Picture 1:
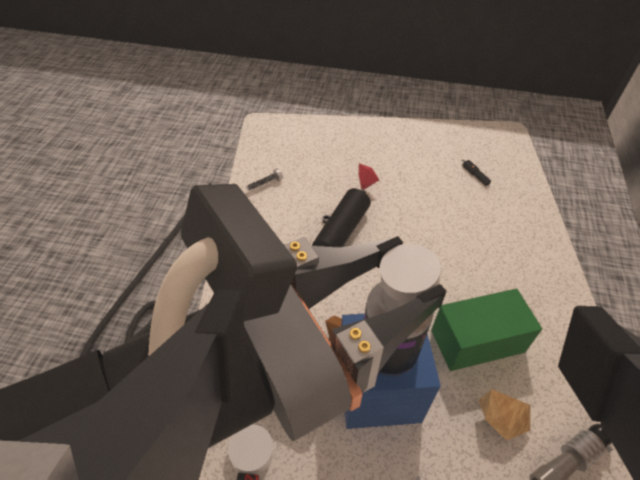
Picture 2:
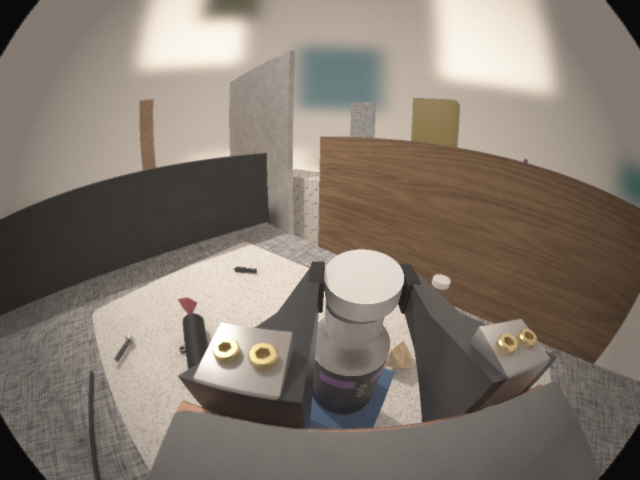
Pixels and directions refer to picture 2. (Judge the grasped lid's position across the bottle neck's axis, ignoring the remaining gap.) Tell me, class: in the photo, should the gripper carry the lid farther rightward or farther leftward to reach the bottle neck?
It should carry it farther leftward.

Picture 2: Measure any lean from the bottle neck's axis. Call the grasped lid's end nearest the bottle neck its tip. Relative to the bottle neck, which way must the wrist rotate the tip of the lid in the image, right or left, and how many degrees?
Left, 2 degrees

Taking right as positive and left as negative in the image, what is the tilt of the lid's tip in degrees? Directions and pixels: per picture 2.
2°

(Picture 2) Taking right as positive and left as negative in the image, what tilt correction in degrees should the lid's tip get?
-2°

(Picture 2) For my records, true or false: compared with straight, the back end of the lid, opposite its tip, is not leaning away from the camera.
True

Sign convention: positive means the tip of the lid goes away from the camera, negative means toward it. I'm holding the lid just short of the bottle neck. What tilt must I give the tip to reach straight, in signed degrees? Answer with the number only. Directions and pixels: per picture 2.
-10

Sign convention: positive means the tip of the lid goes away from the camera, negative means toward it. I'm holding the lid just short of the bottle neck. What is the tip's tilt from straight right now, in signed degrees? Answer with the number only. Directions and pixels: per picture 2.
10
